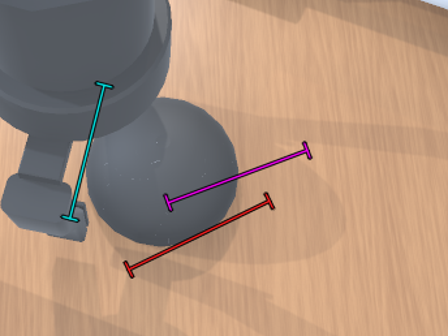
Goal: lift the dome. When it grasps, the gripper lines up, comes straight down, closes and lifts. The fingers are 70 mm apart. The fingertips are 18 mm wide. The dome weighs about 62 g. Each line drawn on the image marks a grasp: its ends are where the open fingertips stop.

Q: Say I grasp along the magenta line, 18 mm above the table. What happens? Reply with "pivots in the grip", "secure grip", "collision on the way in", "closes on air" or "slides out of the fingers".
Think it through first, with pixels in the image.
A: Open fingertips: [168, 202] and [307, 150]
Way in: a finger hits the dome at [160, 172].
Answer: collision on the way in
